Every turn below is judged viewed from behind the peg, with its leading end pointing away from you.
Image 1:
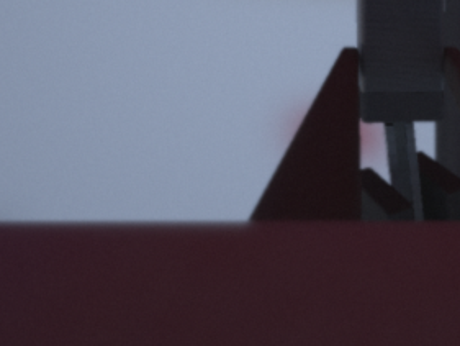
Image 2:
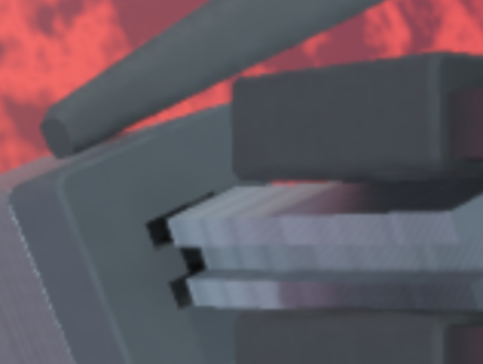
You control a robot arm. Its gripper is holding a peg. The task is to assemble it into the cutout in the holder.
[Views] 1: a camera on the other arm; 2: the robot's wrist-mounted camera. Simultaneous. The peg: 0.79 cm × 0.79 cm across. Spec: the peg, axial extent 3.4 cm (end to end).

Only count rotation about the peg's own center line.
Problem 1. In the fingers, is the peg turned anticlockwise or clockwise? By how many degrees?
21° anticlockwise
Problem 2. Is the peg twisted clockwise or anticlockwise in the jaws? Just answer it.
Anticlockwise
